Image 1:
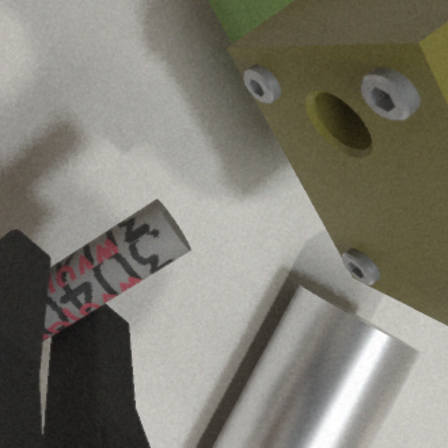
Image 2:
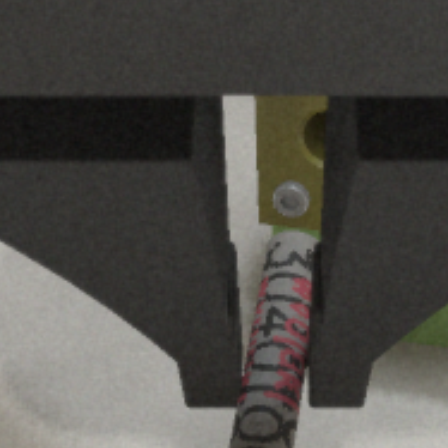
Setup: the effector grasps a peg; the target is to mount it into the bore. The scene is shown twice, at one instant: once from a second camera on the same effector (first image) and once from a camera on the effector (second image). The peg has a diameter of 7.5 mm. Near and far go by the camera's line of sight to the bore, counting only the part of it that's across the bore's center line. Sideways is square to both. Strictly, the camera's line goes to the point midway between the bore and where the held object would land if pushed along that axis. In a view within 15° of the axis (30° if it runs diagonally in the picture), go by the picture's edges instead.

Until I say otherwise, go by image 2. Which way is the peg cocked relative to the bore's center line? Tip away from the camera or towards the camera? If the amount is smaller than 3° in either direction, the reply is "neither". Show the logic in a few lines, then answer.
Tip at (295, 249)
20 mm back along its center line: (273, 377)
If it were straight, that would be at (257, 341)
The difference has a component of 31.8 px away from the camera
At about 6.2 px/mm, that's 31.8 / 6.2 = 5.1 mm
Its tail end leans asin(5.1 / 20) = 15° that way, so its tip points towards the camera
Answer: towards
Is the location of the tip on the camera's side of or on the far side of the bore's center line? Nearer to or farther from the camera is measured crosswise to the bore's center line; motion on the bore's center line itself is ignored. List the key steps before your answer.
Image 2: tip at (295, 249), bore at (330, 139)
Image 1: tip at (173, 224), bore at (337, 124)
Let g be the gap along the axis, d the offset away from image 2's camera, and s the offset to the right in image 2
s ≈ 1.5 mm
In image 2 it looks 14.8 mm out along the axis: 0.49 g + 0.87 d - 0.01 s = 14.8
In image 1 it looks 22.0 mm out along the axis: 0.88 g + 0.31 d + 0.36 s = 22.0
Solving: g = 22.9 mm, d = 4.1 mm
Answer: far side
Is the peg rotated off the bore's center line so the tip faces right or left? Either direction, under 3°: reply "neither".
left
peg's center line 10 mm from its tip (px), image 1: (107, 265)
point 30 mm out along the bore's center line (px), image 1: (141, 269)
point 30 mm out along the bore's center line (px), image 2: (282, 251)
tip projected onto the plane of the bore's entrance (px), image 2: (330, 165)
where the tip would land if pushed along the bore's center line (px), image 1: (314, 121)
